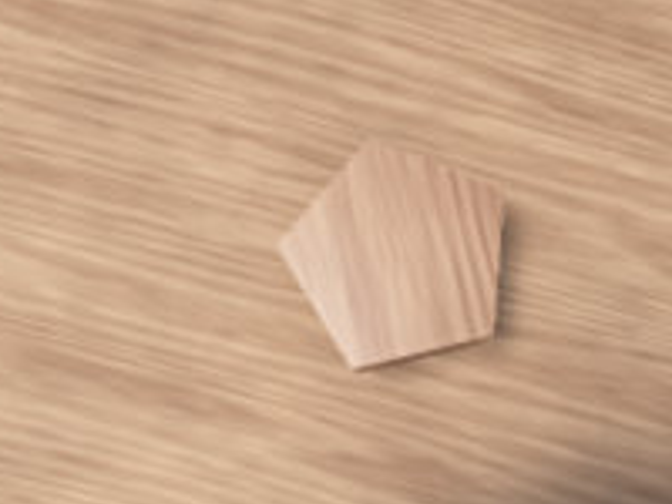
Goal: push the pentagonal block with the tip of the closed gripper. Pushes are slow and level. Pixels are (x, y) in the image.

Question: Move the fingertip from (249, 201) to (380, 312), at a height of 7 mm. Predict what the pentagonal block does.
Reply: It slides, and turns counterclockwise by about 50° (seen from above).
